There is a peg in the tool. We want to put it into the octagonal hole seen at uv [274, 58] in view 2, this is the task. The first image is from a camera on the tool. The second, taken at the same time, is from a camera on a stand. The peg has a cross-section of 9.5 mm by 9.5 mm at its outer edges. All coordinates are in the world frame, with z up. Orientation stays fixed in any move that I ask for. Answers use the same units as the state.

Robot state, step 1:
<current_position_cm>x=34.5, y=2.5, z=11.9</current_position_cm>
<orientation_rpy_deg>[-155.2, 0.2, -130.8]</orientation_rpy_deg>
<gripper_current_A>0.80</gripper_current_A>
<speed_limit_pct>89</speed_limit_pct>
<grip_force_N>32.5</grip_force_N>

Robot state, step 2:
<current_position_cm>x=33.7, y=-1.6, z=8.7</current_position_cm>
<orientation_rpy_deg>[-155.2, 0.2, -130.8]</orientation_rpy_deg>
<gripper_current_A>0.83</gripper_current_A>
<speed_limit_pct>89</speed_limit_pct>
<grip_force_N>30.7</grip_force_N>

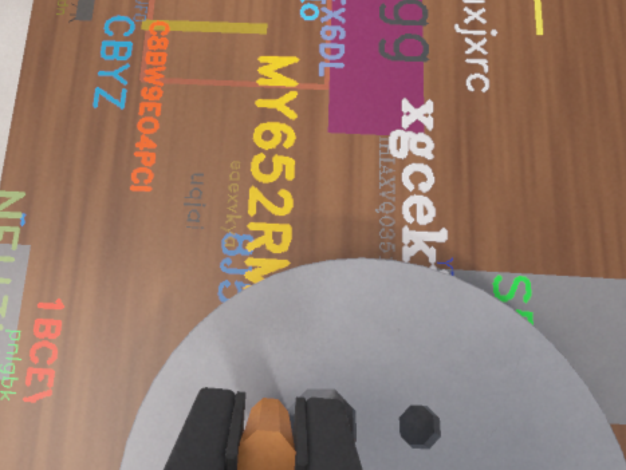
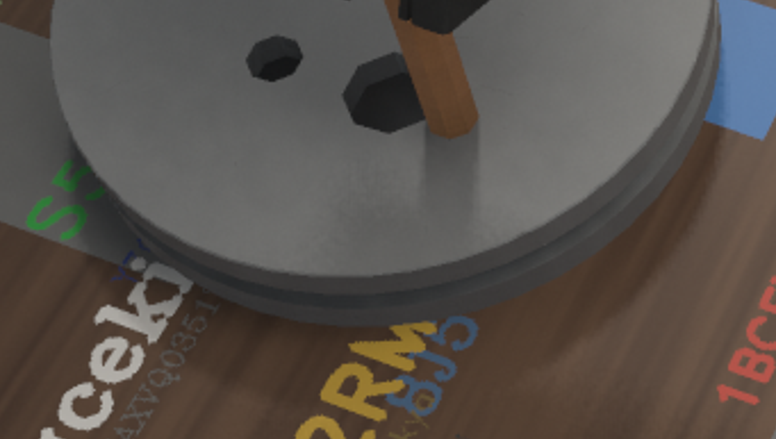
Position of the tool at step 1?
x=34.5, y=2.5, z=11.9
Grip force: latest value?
30.7 N
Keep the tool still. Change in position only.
x=0.0, y=0.0, z=0.0
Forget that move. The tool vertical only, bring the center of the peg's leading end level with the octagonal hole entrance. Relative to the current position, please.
x=0.0, y=0.0, z=0.0
